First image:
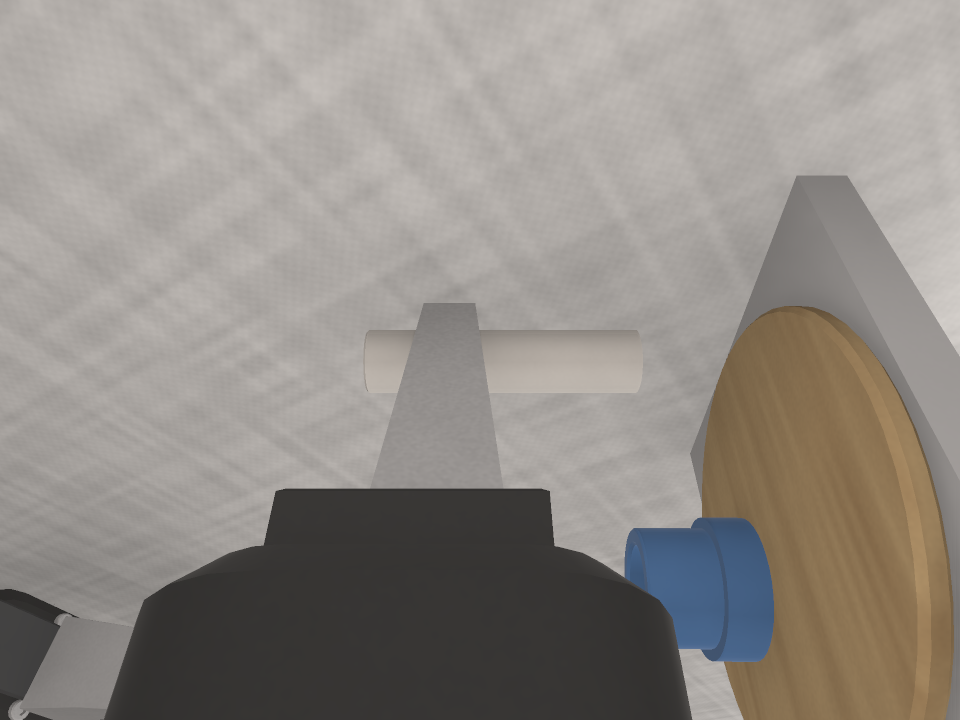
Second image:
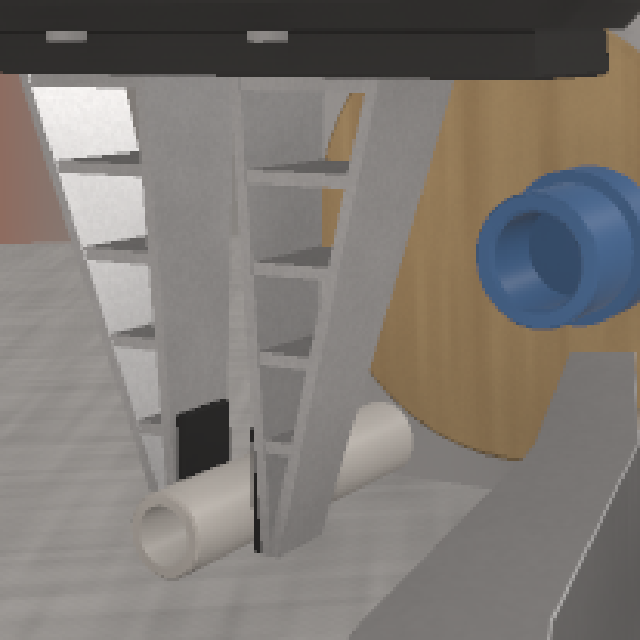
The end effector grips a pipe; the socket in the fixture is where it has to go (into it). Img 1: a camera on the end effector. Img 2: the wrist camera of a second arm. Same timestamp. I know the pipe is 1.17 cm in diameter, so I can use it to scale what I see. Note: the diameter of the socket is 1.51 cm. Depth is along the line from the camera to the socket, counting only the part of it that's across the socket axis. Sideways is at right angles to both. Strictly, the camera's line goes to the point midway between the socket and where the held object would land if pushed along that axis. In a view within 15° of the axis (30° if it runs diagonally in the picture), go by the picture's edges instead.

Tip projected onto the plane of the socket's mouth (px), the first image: (636, 361)
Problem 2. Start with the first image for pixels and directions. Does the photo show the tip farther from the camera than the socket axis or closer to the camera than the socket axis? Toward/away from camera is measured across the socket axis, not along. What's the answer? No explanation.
Closer
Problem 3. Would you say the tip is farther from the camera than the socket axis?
No
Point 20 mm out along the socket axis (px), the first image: (527, 585)
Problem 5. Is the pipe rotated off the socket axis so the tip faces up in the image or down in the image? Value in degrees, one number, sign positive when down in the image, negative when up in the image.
-0.4
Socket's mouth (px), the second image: (535, 261)
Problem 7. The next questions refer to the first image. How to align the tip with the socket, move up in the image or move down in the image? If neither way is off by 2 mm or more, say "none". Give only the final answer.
Down
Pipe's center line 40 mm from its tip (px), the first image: (419, 361)
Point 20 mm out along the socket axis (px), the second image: (467, 285)
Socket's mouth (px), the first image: (635, 586)
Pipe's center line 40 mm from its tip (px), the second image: (213, 513)
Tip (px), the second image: (382, 436)
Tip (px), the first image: (635, 361)
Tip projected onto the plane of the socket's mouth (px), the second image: (383, 436)
